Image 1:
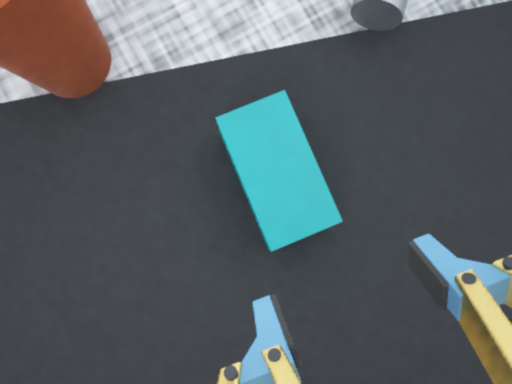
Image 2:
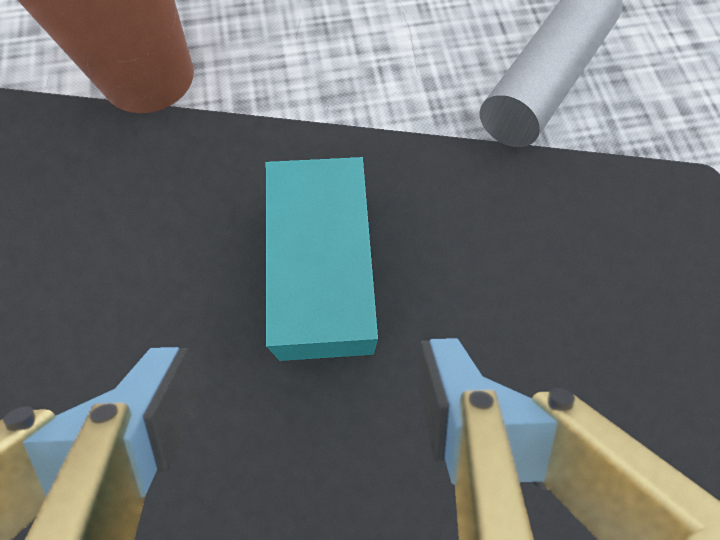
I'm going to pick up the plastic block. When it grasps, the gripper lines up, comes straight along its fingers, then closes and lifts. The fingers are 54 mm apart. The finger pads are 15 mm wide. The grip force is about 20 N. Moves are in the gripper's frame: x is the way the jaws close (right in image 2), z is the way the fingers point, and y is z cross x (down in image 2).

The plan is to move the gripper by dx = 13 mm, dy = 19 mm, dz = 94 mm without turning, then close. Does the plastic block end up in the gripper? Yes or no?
No

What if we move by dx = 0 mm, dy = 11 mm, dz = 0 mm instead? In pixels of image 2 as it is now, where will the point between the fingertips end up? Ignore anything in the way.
(309, 404)

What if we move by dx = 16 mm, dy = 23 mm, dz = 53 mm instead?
(364, 328)

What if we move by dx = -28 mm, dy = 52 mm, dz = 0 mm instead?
(220, 520)

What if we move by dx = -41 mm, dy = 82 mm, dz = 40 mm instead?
(220, 480)
